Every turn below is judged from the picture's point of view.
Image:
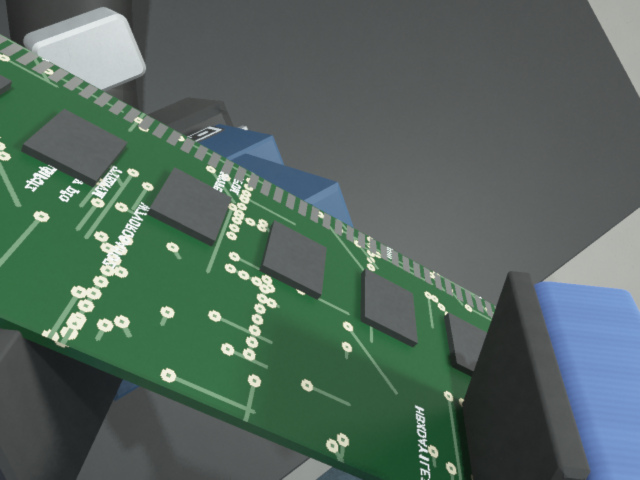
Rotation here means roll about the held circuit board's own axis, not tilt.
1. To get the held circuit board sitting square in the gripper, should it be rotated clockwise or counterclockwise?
Counterclockwise

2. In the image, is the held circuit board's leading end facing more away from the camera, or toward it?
Away

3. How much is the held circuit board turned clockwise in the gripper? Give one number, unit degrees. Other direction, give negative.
27
